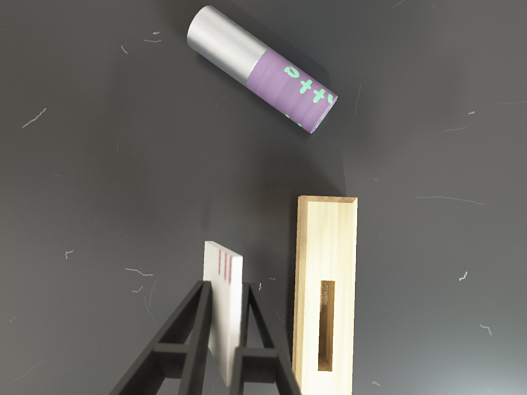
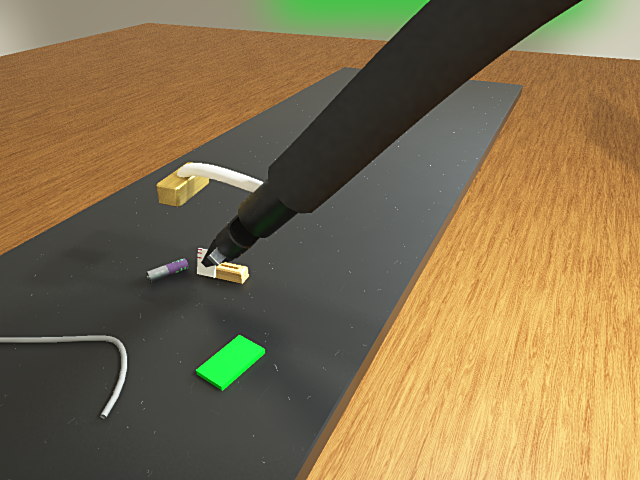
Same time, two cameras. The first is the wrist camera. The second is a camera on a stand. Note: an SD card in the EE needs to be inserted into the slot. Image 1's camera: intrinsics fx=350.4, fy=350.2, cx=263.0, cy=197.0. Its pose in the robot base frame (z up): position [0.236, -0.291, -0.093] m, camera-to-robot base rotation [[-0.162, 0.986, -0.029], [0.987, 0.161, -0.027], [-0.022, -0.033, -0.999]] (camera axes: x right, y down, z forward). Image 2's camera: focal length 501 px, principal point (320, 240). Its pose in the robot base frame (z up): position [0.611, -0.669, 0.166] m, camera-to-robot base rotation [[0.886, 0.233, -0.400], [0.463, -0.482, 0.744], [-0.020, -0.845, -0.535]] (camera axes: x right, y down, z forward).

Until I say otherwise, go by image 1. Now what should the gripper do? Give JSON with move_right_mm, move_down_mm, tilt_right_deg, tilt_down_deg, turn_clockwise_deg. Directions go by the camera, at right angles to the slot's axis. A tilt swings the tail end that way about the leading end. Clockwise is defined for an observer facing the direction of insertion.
{"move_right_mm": 33.6, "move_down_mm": 13.1, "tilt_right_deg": -20, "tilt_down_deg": 0, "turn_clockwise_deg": 0}
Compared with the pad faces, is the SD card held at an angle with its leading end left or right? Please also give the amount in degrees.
left, 20°
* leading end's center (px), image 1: (206, 285)
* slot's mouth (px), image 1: (326, 325)
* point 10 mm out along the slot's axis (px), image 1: (332, 338)
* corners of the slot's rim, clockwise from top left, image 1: (320, 279), (335, 280), (332, 372), (317, 371)
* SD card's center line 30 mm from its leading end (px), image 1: (232, 317)
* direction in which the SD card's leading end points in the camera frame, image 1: [-0.32, 0.03, 0.95]
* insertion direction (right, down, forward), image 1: [0.02, 0.03, 1.00]
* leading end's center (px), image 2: (206, 275)
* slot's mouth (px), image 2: (229, 266)
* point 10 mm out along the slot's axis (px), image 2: (228, 260)
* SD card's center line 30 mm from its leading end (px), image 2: (207, 251)
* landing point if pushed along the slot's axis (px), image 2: (206, 280)
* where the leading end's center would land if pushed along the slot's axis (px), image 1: (211, 279)
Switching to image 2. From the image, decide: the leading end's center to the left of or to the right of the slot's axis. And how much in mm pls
left, 29.3 mm
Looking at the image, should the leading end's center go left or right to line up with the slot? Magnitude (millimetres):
right, 29.3 mm
